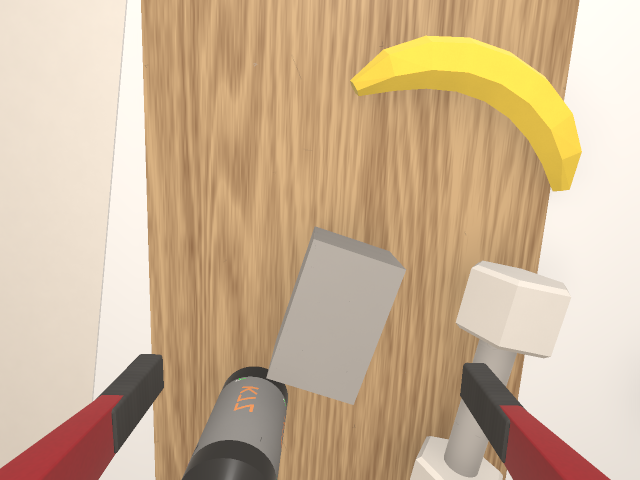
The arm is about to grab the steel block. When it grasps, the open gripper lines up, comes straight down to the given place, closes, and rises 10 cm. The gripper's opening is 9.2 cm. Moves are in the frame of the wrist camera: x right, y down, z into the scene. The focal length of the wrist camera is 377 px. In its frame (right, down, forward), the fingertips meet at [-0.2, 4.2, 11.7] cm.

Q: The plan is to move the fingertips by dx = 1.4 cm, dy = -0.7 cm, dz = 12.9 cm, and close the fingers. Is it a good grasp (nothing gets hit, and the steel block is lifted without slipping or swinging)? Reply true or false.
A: false
